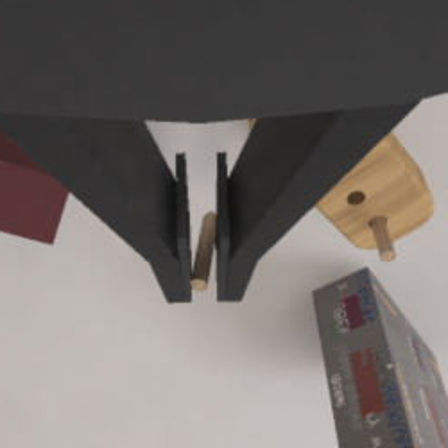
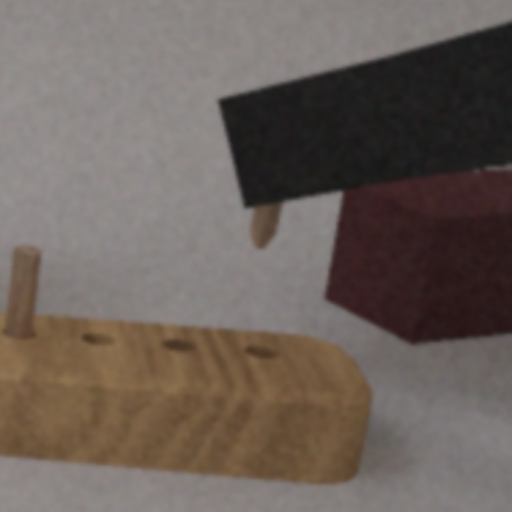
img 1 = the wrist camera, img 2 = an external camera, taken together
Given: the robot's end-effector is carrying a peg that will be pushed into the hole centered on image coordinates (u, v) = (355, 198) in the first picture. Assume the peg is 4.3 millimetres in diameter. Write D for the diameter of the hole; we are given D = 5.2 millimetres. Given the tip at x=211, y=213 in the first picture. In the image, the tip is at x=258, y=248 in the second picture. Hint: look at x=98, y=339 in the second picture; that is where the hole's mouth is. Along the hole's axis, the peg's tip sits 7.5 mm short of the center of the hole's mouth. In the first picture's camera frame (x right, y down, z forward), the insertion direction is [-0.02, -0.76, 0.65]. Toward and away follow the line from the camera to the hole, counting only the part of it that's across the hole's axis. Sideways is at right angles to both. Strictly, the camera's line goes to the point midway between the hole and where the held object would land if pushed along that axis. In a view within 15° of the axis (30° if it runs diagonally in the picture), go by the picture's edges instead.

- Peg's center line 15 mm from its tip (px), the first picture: x=204, y=252
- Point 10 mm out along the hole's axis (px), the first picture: x=362, y=222
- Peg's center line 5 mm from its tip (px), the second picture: x=265, y=219
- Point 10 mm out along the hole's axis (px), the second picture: x=105, y=279
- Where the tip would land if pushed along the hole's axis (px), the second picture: x=252, y=290
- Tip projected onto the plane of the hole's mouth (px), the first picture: x=211, y=194

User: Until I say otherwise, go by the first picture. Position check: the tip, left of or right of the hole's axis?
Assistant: Left

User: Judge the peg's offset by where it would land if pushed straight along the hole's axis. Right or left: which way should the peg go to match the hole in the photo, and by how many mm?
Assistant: Right, 39.1 mm

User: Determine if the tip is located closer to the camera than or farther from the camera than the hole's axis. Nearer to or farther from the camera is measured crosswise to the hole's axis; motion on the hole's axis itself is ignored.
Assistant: Closer

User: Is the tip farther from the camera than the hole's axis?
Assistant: No

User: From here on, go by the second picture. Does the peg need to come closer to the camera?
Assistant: Yes.

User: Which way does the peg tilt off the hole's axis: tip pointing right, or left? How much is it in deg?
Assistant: 4° left

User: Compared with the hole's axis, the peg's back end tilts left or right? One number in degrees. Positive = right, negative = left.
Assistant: 4
